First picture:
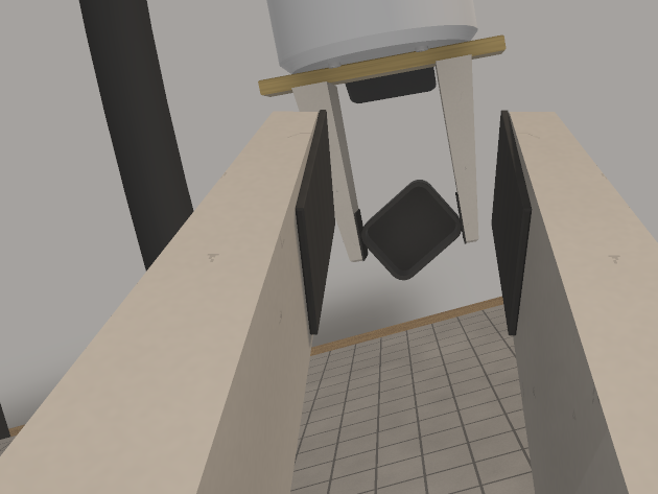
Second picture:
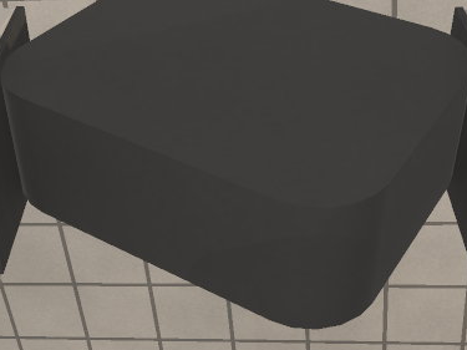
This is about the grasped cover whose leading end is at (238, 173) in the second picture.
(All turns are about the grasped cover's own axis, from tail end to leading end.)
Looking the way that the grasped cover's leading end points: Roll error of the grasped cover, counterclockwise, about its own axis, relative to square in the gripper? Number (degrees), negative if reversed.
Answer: -32
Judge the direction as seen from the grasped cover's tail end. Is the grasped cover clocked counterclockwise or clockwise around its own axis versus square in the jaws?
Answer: clockwise
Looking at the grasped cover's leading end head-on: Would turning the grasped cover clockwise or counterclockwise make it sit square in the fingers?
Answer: clockwise
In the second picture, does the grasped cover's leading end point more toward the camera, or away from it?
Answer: away
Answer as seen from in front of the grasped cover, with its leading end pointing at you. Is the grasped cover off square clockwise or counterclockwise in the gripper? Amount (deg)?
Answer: counterclockwise, 32°
